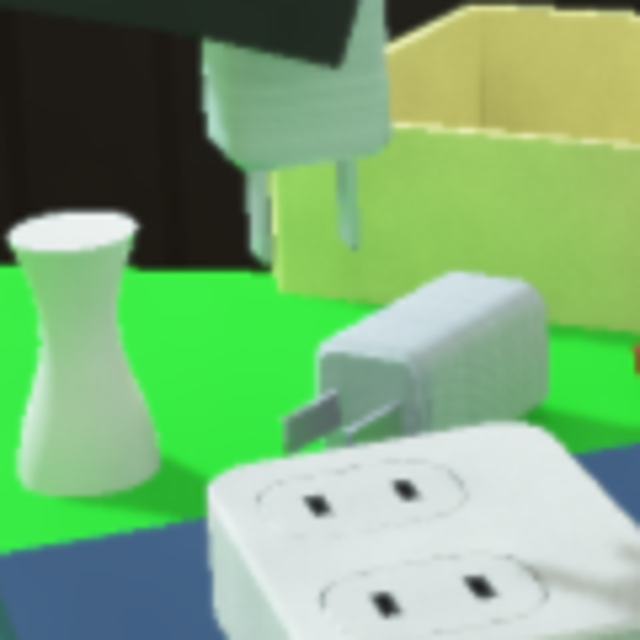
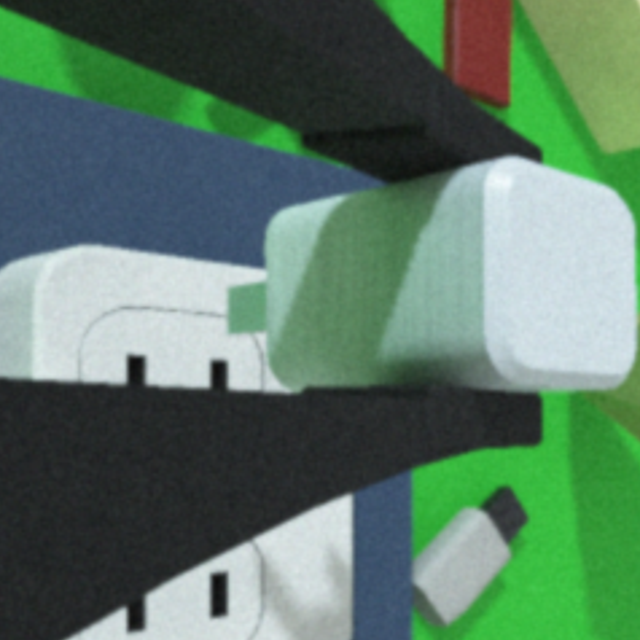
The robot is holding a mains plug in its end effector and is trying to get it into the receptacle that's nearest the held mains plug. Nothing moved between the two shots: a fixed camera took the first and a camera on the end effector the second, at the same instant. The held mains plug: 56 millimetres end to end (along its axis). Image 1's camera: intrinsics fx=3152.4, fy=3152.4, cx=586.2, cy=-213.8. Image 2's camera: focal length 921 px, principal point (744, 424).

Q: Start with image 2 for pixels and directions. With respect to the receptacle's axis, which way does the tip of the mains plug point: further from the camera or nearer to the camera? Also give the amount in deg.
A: Nearer, 0.1°
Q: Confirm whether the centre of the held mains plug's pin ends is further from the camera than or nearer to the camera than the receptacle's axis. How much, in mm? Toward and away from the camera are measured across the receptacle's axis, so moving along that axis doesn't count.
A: Nearer, 2.8 mm
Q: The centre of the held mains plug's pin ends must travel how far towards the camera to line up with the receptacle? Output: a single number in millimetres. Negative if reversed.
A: -2.8
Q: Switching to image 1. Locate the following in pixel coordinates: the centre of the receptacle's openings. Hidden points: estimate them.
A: (362, 497)
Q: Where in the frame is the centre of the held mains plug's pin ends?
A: (306, 250)
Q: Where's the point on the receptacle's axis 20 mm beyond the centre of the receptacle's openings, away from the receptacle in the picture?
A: (354, 361)
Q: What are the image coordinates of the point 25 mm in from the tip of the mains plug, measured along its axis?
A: (295, 77)
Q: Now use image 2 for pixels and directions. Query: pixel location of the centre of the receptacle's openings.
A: (179, 380)
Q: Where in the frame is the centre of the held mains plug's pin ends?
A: (276, 316)
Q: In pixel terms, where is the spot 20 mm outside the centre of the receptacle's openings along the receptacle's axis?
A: (248, 377)
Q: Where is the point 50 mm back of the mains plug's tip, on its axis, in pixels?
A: (538, 283)
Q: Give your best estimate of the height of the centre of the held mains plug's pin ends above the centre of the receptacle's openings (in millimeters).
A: 34.2 mm
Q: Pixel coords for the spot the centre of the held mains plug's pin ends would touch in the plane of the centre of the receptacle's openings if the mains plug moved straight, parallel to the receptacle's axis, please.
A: (152, 329)
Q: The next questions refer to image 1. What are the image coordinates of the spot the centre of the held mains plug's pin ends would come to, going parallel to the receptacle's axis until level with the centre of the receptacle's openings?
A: (320, 482)
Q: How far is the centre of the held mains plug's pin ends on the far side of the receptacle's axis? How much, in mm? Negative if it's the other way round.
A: 6.8
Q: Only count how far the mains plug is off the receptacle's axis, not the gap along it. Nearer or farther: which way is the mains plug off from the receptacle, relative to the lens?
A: Farther
